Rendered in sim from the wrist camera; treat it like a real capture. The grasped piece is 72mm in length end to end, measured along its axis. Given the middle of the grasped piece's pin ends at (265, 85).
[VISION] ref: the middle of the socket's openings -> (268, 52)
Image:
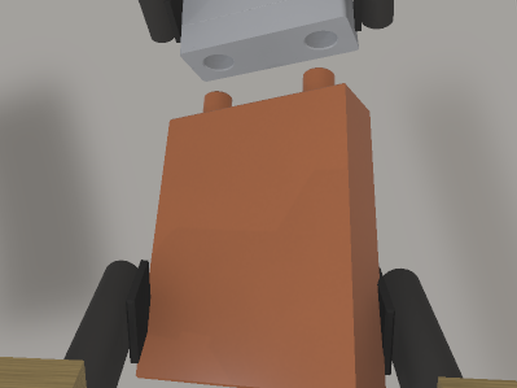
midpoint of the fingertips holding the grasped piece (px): (258, 291)
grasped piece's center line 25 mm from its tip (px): (262, 173)
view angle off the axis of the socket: 57.7°
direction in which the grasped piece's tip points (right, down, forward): [0.09, -0.87, 0.48]
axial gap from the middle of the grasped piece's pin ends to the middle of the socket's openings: 12.3 mm
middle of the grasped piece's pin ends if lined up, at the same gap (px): (269, 90)
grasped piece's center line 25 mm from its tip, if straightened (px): (269, 173)
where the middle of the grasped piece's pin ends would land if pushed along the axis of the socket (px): (264, 47)
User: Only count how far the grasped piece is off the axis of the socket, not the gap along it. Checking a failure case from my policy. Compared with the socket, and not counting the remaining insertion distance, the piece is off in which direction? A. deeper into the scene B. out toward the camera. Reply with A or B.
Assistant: B
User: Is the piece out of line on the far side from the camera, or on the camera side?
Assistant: On the camera side, 2.4 mm.
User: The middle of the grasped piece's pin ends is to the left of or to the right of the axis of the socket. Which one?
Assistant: left
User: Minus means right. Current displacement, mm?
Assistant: 1.0 mm
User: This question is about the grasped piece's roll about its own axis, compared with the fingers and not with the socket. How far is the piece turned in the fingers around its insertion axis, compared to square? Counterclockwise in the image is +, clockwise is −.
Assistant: 28.9°
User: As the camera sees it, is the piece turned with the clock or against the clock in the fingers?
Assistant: against
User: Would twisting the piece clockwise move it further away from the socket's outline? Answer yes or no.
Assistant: No
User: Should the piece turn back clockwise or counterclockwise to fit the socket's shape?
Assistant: clockwise
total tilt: 4.0°
